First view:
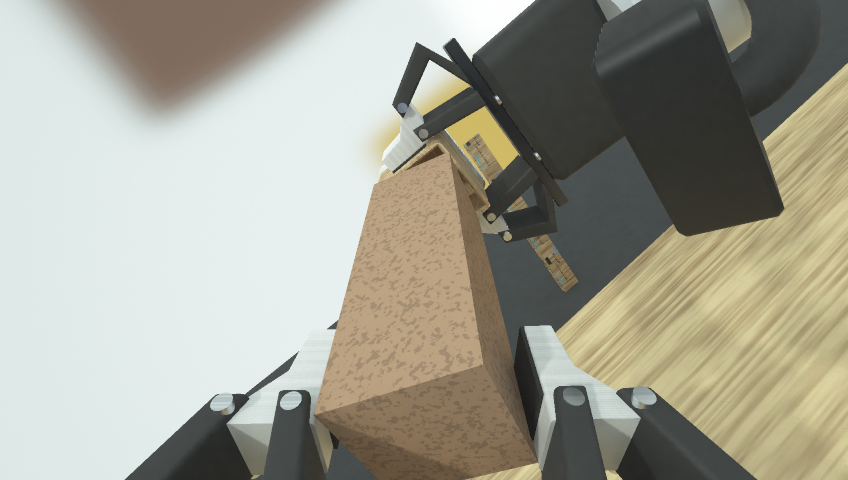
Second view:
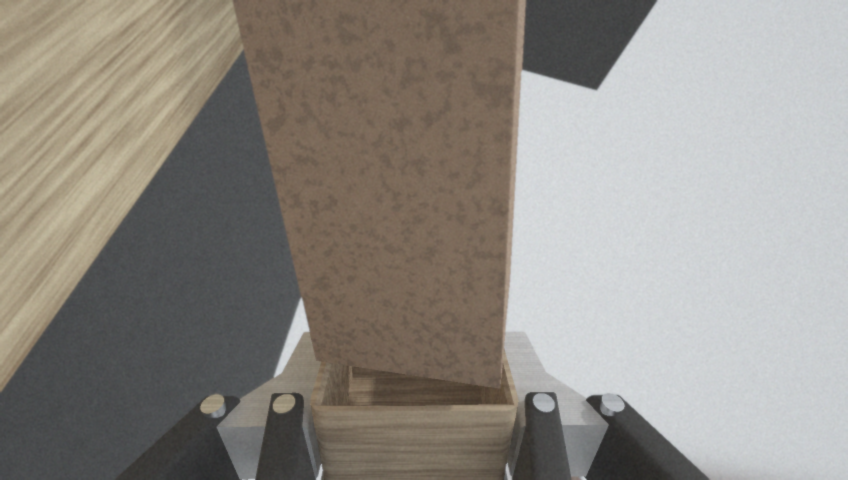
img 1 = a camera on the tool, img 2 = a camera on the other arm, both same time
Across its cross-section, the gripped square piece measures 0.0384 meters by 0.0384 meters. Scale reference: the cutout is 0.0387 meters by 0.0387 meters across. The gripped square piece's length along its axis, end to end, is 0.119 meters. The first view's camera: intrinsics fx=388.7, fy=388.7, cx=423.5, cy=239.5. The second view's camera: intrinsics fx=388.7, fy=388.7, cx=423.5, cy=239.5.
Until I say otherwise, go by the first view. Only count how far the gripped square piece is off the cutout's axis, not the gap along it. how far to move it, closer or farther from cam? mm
farther, 2 mm
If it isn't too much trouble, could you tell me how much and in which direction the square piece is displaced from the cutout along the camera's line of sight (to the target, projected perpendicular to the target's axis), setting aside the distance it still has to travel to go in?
2 mm toward the camera
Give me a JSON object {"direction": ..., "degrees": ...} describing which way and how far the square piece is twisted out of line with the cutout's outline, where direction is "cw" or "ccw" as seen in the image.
{"direction": "cw", "degrees": 15}
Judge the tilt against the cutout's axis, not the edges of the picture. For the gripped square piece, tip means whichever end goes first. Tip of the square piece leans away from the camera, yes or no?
No
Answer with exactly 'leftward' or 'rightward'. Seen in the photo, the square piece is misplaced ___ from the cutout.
leftward
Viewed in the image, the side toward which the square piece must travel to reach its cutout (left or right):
Right
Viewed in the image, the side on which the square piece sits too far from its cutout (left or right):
Left
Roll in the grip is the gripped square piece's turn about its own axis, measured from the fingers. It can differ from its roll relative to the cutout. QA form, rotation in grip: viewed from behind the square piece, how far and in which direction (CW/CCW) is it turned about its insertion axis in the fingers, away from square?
23° CCW
